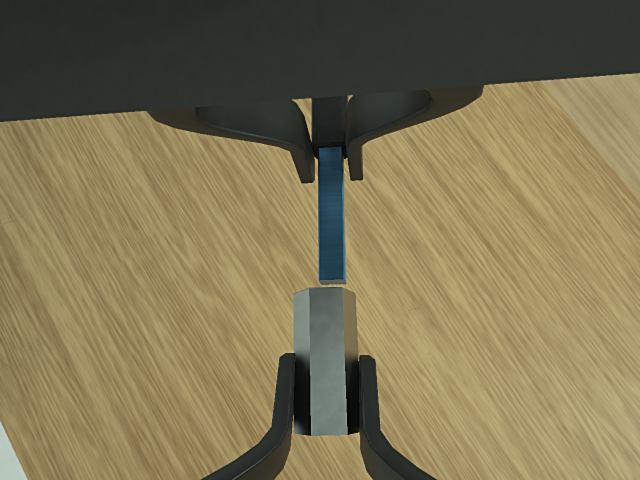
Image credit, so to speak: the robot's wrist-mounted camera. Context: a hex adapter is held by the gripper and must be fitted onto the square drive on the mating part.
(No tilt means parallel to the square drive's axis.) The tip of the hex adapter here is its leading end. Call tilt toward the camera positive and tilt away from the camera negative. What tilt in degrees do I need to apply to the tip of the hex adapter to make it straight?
+3°
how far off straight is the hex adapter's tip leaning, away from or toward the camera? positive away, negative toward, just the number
+3°
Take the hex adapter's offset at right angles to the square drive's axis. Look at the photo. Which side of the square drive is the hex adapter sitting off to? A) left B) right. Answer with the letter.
A
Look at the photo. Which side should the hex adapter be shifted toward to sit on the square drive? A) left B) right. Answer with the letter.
B
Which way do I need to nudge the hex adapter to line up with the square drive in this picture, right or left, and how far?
Right, 2.0 mm
